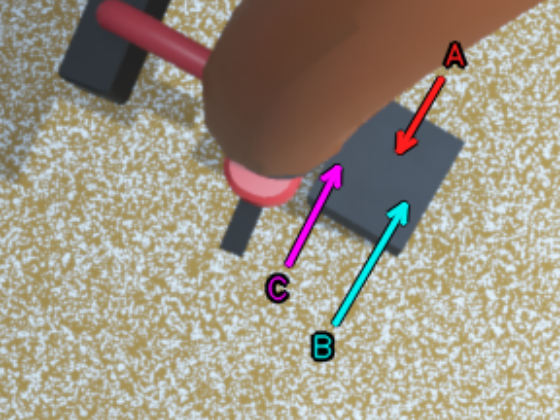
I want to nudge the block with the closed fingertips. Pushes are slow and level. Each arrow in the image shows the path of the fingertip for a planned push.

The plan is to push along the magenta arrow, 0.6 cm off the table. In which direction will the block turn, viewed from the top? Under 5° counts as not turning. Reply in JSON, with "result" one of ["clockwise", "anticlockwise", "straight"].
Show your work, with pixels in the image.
The push goes from [288, 264] to [337, 168].
In the image, it goes mostly up.
The center of mass is at [384, 175]. Projected to the push's height, it's at [382, 179].
The push's line passes left of the center of mass.
Pushing up, left of the center of mass, turns it clockwise.
Answer: {"result": "clockwise"}
